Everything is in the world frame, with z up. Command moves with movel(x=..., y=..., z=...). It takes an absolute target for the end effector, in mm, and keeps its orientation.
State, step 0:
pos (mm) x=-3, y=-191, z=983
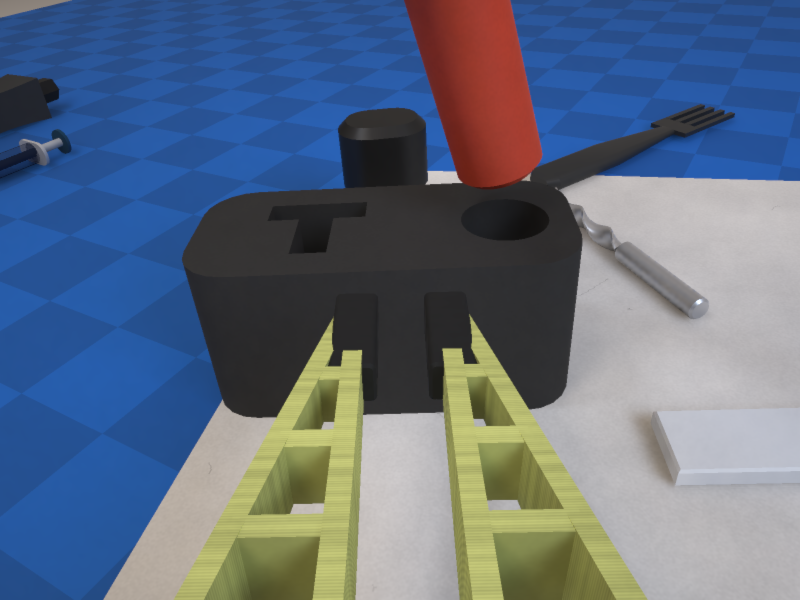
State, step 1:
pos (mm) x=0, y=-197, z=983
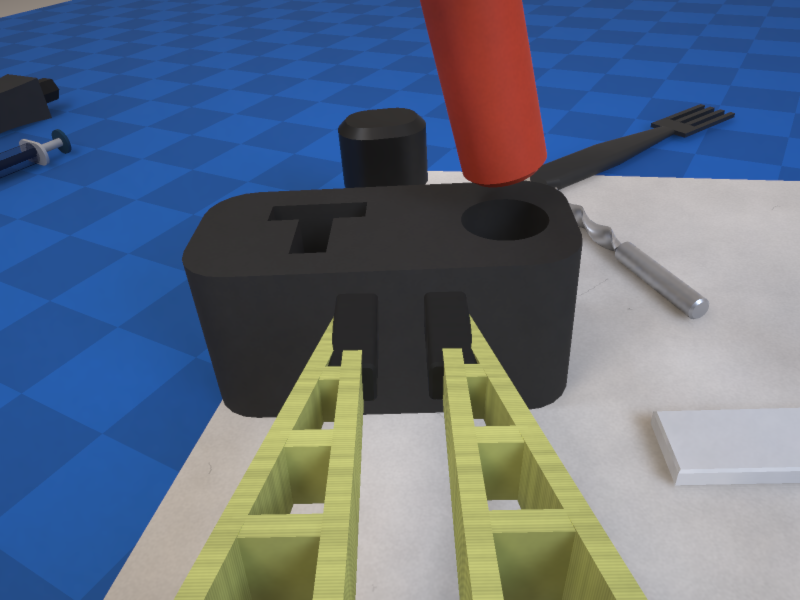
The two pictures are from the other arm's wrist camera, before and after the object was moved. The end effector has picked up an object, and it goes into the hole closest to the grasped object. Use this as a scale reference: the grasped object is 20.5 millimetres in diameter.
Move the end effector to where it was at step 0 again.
movel(x=-3, y=-191, z=983)
